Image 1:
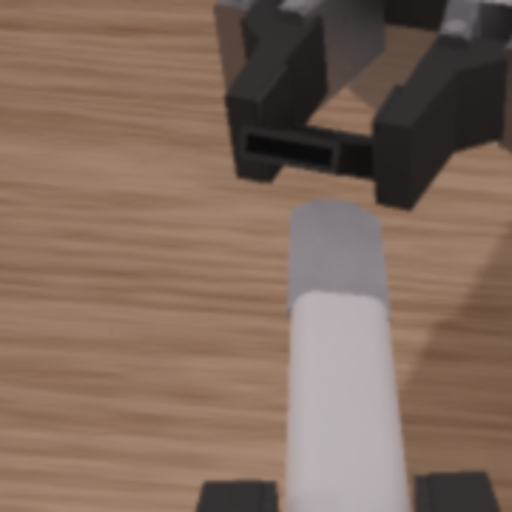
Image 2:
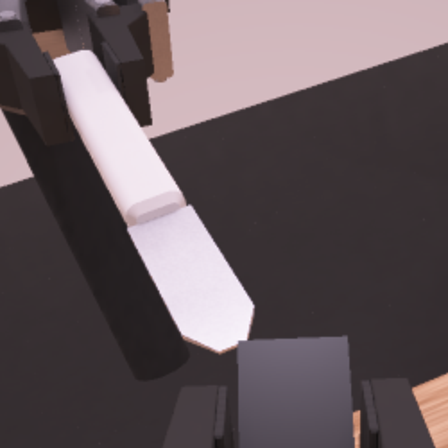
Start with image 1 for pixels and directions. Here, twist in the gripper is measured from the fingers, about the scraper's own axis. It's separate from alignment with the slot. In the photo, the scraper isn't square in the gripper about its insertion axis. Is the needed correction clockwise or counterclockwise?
Counterclockwise

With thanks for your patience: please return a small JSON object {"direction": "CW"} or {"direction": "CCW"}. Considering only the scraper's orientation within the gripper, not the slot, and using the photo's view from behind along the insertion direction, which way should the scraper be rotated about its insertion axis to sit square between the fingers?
{"direction": "CCW"}

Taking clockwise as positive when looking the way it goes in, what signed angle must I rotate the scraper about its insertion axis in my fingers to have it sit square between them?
-8°

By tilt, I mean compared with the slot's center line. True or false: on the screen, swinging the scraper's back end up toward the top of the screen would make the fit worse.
False

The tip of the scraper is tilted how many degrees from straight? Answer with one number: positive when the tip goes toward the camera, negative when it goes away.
-21°

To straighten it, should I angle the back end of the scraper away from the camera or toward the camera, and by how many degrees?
Away from the camera, 21 degrees

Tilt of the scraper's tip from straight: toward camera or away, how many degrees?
Away, 21°

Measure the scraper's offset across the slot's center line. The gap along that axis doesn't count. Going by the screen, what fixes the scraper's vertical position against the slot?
Bring it higher

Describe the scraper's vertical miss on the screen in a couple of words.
Too far down

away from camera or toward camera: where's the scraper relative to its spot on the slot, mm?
toward camera, 10.9 mm
